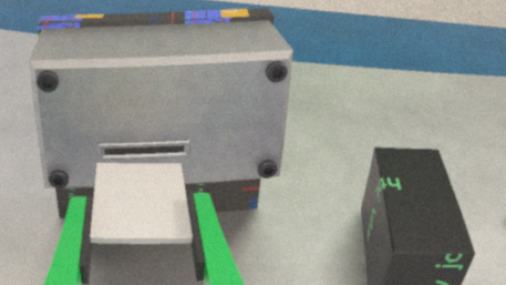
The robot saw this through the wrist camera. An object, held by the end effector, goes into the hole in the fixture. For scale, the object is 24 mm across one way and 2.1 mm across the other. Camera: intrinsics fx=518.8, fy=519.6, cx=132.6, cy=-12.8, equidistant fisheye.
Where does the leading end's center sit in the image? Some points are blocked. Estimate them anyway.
[139, 166]
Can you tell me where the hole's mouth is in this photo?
[144, 151]
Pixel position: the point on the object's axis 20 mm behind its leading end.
[140, 209]
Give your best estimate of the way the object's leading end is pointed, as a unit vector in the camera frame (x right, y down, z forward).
[-0.01, -0.26, 0.97]
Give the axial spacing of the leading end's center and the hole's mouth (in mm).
9.4
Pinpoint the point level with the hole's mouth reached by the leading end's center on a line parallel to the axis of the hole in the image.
[138, 148]
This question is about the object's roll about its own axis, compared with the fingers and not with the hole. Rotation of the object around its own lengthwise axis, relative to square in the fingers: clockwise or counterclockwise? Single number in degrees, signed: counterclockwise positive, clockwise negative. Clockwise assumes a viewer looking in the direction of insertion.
-3
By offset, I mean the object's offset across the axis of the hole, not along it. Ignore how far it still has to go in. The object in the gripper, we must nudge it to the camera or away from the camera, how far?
Away from the camera, 1.2 mm.
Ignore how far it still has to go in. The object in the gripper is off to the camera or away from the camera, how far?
To the camera, 1.2 mm.
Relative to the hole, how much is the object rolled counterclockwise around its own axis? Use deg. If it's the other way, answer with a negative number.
-3
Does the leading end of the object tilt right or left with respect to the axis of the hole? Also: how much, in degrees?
1° right
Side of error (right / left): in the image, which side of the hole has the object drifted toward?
Left
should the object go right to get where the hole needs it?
yes
